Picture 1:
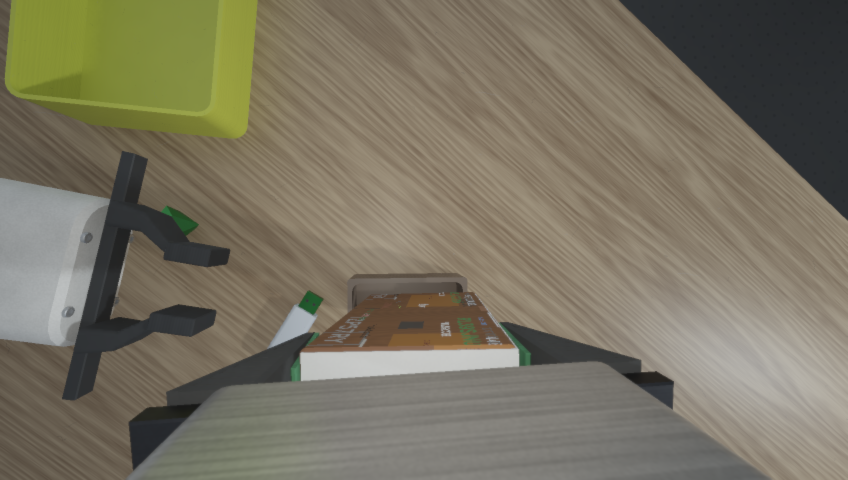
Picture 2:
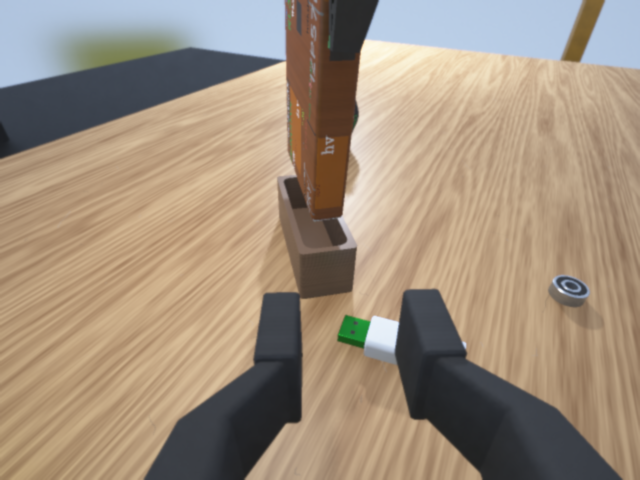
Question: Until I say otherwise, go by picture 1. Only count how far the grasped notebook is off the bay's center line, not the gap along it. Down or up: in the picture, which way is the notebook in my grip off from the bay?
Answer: down
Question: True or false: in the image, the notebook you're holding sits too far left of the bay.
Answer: False
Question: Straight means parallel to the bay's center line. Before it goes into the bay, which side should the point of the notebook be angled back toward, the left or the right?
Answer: It should be angled back toward the left.
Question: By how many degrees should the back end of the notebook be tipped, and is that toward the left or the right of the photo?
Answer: 7°, toward the right.
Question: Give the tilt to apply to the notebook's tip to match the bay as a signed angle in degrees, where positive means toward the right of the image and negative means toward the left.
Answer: -7°
